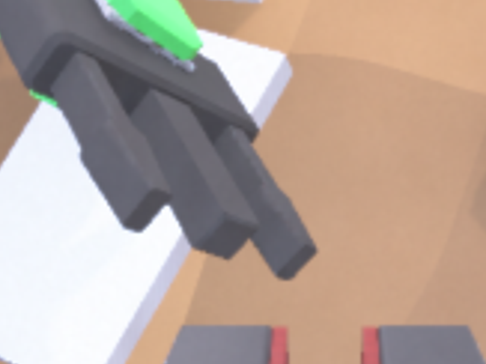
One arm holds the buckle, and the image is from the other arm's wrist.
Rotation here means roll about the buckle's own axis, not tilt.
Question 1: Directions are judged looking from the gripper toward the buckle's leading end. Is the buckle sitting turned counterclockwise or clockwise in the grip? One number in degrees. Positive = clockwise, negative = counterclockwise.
5
